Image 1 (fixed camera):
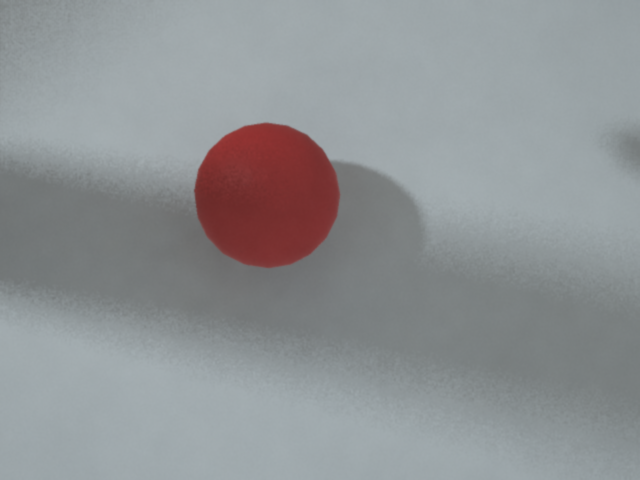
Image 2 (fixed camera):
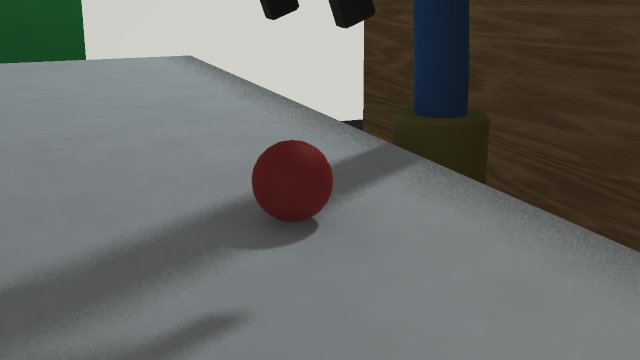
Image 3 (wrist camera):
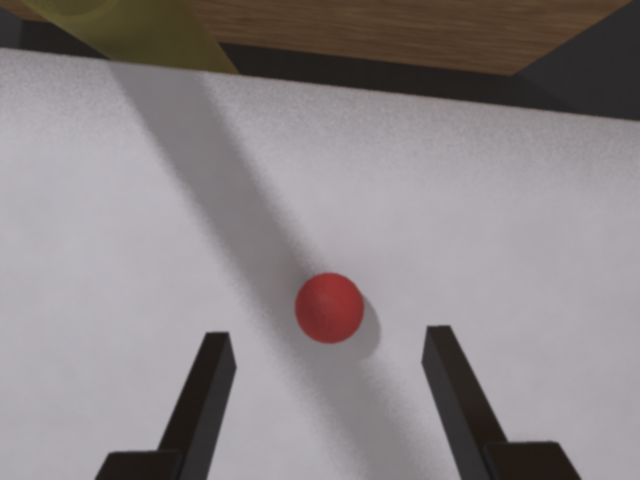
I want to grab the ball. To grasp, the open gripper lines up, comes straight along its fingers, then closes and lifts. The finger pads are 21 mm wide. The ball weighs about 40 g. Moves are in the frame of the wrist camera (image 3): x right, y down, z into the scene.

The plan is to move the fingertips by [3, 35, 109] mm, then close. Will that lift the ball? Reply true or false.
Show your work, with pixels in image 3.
Open fingertips: [275, 345] and [381, 343]
Their height above the table: 20 mm
Way in: clear.
The fingers overlap it by 9 mm from their tips.
They meet a corner or a slope.
That's too steep for friction to hold.
Answer: false

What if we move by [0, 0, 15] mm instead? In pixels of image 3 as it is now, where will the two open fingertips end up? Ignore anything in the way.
[242, 336] and [412, 331]

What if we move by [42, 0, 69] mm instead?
[329, 311] and [455, 307]
